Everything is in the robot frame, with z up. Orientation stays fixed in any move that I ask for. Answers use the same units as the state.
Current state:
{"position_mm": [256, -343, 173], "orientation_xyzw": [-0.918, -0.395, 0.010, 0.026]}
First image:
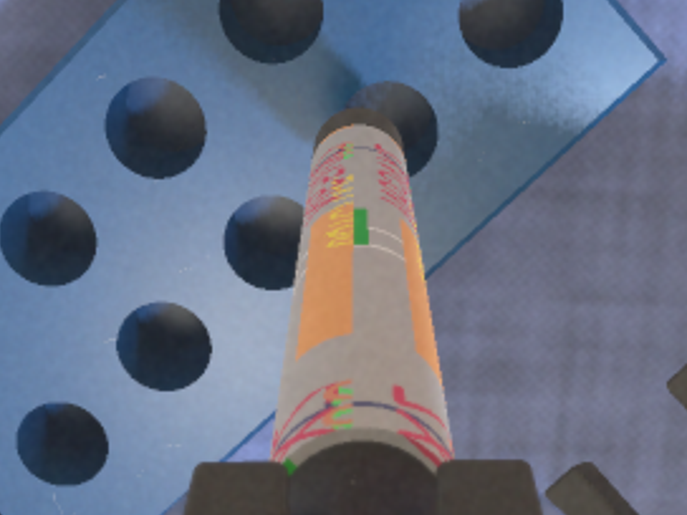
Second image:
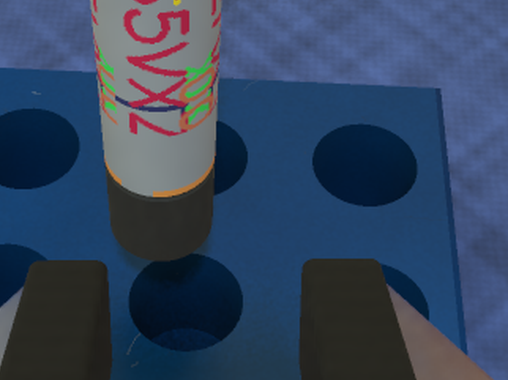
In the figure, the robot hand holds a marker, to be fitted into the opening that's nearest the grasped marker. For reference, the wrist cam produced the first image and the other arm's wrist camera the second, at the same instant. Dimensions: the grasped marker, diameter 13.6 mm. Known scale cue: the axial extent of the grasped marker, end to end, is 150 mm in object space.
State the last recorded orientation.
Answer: [-0.918, -0.395, 0.010, 0.026]
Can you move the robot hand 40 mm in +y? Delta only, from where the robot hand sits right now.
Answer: [0, 40, 0]
